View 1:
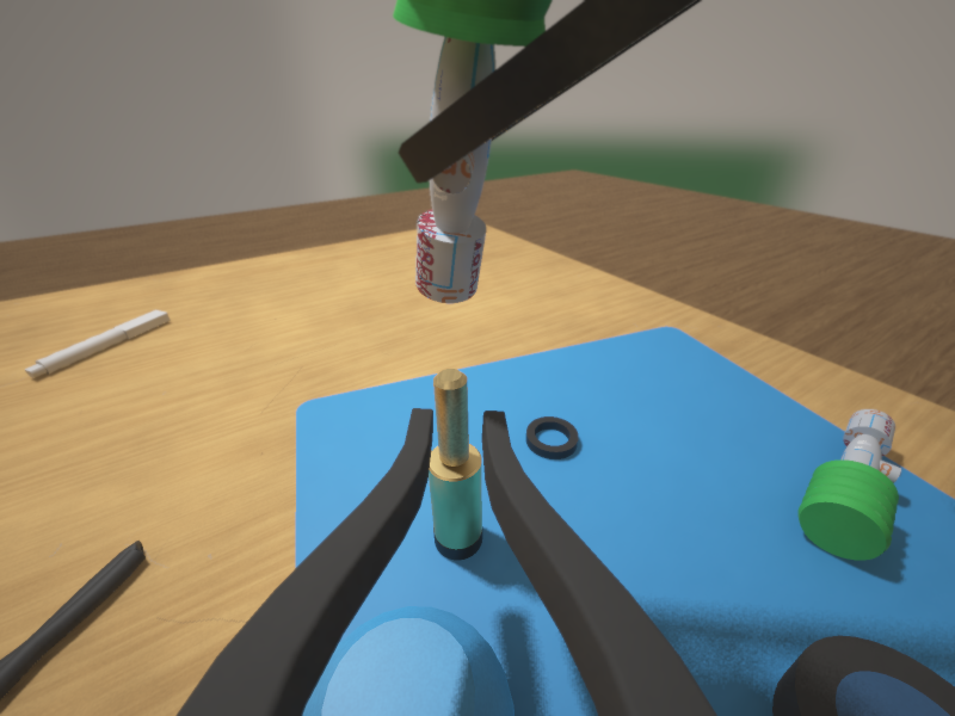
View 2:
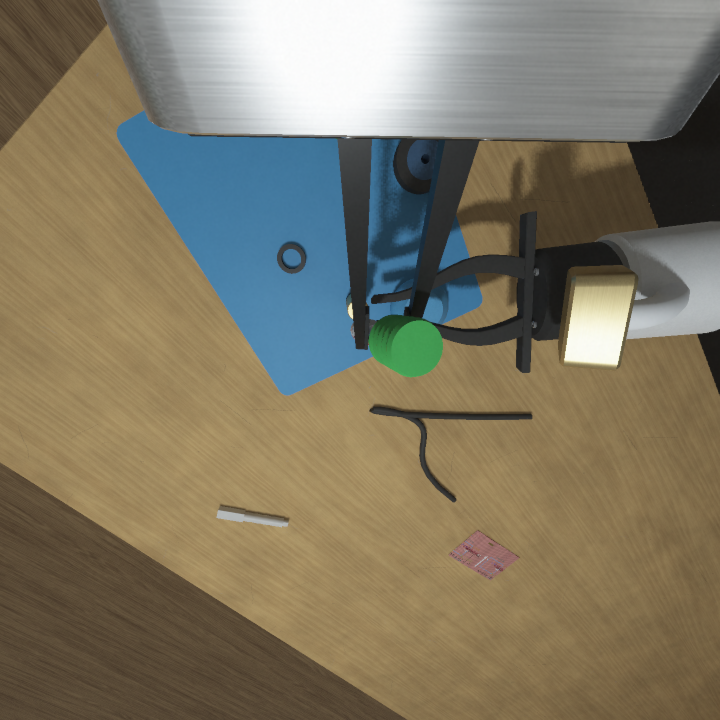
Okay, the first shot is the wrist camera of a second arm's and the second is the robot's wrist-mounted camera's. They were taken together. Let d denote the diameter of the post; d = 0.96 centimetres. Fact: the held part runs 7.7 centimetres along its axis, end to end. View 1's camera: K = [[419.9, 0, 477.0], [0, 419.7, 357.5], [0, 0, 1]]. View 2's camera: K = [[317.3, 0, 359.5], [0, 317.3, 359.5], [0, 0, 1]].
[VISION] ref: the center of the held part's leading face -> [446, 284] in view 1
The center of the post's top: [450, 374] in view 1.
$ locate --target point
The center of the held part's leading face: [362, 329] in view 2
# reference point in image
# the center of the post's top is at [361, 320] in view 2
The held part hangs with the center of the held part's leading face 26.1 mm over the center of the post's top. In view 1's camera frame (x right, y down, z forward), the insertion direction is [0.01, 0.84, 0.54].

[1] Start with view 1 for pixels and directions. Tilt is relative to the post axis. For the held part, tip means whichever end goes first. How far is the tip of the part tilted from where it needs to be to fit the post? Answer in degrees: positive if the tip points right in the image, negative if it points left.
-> -7°

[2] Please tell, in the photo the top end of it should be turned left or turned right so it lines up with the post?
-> left

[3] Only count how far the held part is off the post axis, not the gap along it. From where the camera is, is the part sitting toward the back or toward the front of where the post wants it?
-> back

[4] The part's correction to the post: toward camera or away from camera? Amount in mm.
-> Toward camera, 1.5 mm.

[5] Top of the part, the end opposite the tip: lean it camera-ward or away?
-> Away

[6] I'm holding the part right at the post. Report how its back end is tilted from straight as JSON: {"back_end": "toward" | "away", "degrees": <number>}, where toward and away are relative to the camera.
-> {"back_end": "toward", "degrees": 14}

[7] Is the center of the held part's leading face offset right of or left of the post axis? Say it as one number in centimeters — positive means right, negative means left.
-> 0.03
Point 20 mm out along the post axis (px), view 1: [446, 309]
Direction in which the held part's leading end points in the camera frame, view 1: [-0.13, 0.69, 0.71]
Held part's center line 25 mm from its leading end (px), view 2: [375, 334]
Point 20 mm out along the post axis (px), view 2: [363, 327]
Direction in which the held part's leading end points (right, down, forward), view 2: [-0.28, -0.19, 0.94]
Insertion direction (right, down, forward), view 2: [-0.07, -0.35, 0.93]
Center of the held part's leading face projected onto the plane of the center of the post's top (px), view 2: [359, 320]
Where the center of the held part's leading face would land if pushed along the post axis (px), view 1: [451, 371]
